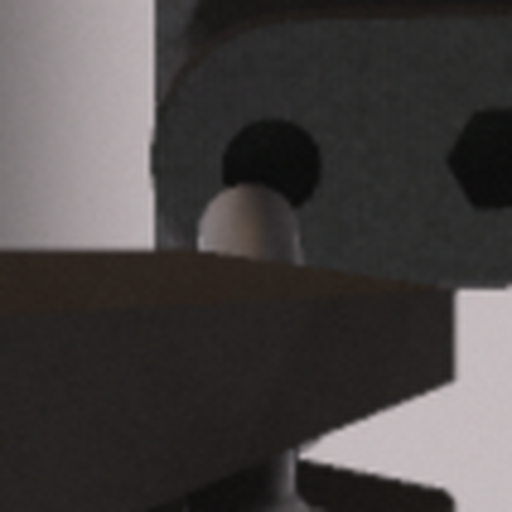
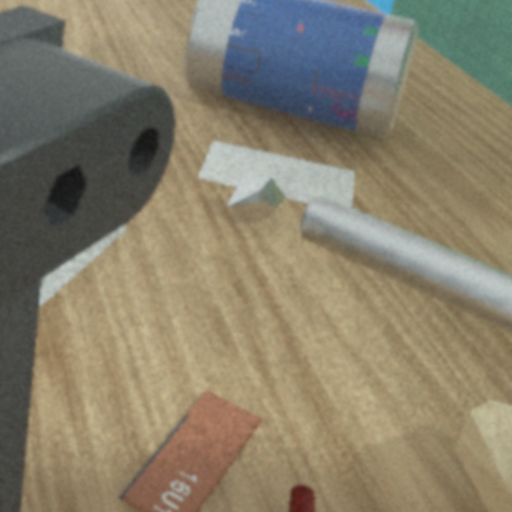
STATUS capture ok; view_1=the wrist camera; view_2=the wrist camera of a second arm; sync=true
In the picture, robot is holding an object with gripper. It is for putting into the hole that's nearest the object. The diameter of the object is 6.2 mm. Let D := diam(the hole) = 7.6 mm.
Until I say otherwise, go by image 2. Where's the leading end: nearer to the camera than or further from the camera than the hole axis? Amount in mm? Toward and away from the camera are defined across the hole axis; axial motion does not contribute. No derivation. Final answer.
1.7 mm further
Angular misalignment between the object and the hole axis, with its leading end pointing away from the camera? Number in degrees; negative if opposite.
0
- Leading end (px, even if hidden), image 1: (248, 230)
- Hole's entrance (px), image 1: (272, 167)
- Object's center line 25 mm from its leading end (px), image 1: (252, 318)
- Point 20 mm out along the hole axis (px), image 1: (277, 215)
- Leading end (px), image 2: (308, 215)
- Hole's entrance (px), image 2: (143, 151)
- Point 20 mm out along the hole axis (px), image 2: (267, 206)
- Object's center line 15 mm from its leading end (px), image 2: (420, 264)
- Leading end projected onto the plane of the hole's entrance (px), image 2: (151, 147)
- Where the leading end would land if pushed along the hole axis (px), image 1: (245, 168)
